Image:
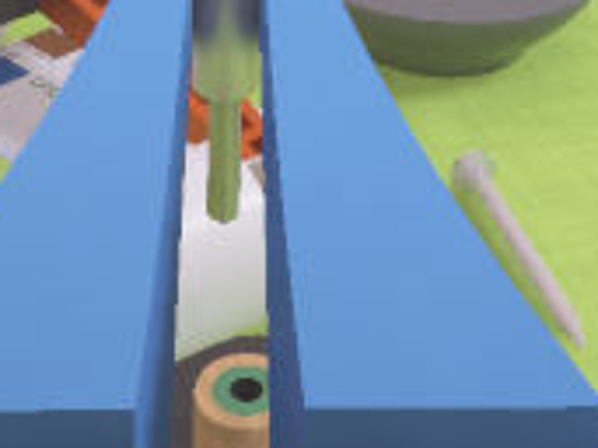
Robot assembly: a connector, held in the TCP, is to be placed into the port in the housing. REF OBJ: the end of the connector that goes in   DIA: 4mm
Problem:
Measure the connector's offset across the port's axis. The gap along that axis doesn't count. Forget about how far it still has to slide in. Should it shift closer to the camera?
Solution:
Yes

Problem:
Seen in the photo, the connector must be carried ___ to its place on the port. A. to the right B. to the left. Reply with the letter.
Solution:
A

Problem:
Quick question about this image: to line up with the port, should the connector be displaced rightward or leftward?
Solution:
It should be displaced rightward.
